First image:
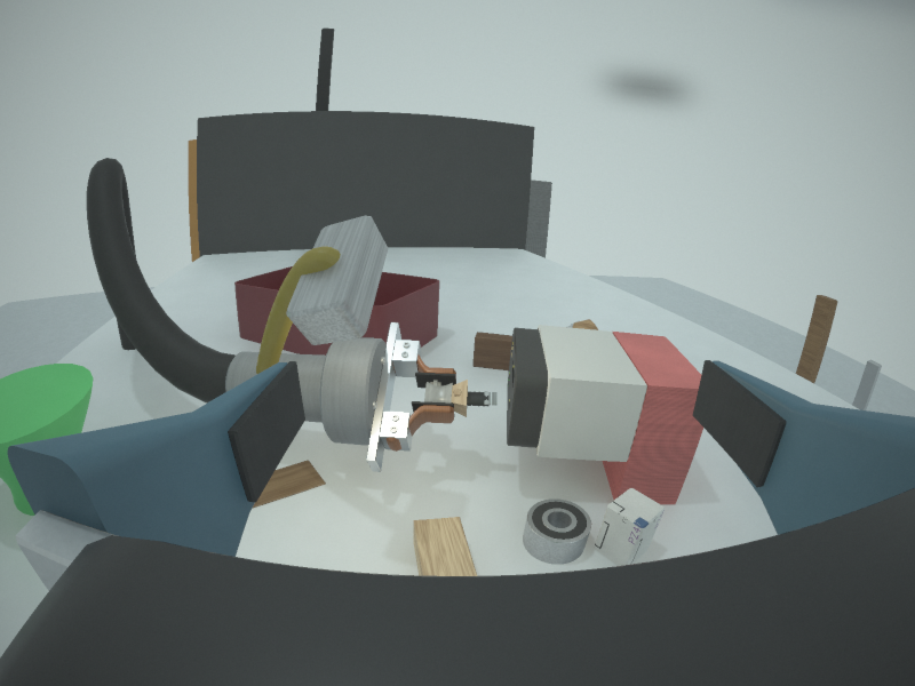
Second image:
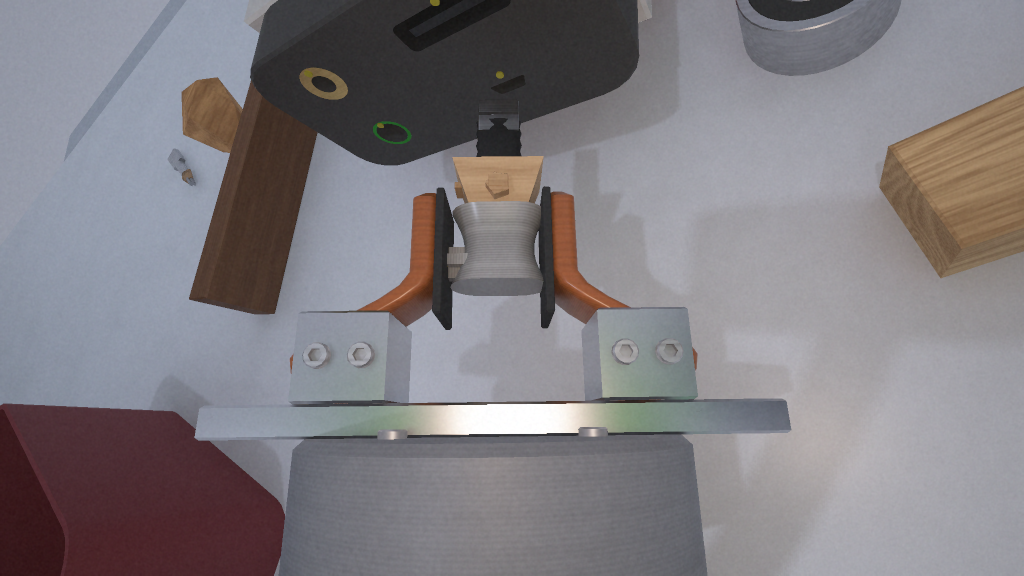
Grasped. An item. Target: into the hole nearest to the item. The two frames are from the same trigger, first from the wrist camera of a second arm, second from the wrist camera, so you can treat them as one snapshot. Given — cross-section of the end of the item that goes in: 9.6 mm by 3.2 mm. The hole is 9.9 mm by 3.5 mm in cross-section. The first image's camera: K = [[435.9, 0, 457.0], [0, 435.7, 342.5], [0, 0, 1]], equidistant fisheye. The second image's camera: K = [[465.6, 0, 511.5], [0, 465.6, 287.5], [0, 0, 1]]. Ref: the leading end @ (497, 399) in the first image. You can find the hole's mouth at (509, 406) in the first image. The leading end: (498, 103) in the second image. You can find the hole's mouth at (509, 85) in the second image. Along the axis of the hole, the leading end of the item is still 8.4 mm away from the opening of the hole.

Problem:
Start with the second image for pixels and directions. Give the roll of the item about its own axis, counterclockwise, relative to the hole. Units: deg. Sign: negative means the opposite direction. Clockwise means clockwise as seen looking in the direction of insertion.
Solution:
-32.4
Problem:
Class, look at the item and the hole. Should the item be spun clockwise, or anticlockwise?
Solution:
anticlockwise
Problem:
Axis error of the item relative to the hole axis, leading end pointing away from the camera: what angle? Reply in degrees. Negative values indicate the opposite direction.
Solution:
-0.2
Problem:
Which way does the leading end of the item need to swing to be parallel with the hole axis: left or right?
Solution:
Right
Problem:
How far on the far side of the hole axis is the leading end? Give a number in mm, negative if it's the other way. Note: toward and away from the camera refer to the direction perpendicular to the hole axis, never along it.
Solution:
-3.5
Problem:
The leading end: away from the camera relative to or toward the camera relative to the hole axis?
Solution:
Toward
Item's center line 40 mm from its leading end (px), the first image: (436, 397)
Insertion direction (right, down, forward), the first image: [0.99, 0.09, -0.08]
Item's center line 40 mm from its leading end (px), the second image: (499, 259)
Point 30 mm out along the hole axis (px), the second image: (503, 191)
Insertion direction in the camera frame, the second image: [0.05, -0.96, 0.28]
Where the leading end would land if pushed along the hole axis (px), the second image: (500, 75)
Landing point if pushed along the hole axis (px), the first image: (509, 400)
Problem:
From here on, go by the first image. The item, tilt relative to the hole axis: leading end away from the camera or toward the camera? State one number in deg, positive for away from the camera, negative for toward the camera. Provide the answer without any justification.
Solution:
1.4
